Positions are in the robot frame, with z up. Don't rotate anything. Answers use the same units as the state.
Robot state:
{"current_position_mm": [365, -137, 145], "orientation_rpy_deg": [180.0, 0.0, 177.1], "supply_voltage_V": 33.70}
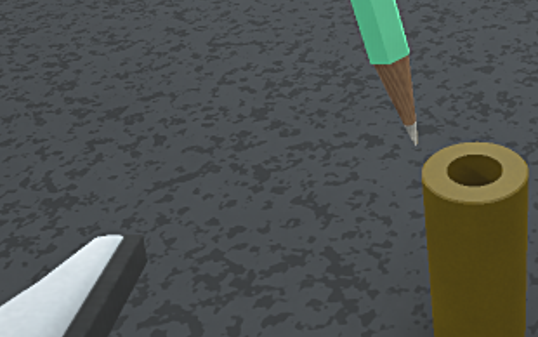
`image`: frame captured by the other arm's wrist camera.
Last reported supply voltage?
33.70 V
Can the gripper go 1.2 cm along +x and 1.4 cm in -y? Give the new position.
[377, -151, 145]
